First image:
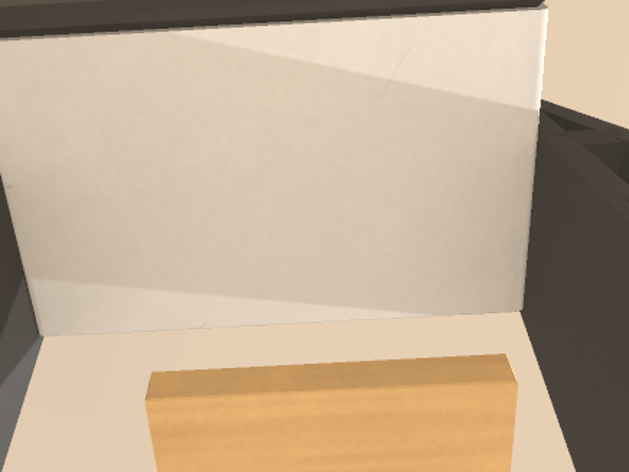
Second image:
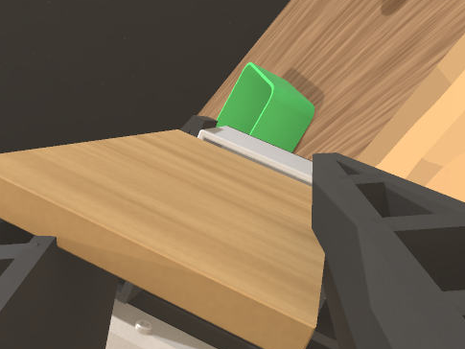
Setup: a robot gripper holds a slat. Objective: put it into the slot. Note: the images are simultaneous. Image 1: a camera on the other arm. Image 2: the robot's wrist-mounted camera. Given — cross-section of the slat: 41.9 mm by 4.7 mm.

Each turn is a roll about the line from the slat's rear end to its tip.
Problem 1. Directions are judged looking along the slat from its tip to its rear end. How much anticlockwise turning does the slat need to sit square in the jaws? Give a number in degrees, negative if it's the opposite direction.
-26
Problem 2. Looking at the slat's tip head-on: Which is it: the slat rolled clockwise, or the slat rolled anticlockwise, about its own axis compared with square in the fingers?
Anticlockwise
